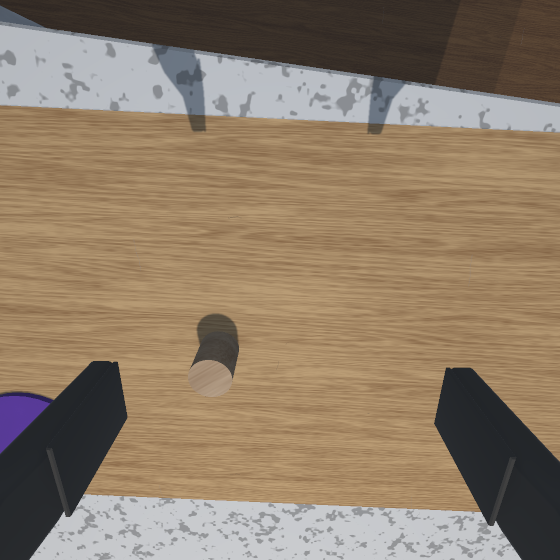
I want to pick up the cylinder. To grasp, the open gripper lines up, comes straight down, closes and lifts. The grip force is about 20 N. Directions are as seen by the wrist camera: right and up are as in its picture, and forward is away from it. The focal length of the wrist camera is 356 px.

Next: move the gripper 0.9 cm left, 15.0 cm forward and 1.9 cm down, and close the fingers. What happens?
A finger hits the cylinder on the way in.

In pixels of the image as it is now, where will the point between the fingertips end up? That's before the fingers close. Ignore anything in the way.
(266, 349)

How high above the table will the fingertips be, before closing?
1.1 cm

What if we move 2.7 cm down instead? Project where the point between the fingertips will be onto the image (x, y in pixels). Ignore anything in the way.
(280, 503)

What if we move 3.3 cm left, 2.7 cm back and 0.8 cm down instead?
(84, 493)

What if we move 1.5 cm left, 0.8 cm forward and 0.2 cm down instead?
(226, 391)

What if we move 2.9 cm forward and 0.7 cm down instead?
(280, 386)

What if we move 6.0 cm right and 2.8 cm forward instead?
(464, 365)

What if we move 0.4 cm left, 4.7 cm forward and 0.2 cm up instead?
(270, 347)

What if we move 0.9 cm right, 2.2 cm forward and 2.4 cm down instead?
(309, 448)
